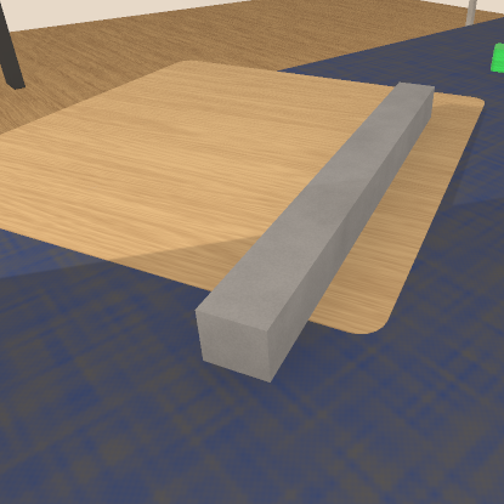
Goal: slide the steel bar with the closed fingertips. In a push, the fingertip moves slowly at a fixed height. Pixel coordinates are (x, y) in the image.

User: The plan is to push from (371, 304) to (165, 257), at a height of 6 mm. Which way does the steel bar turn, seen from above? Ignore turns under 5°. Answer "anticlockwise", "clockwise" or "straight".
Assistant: clockwise
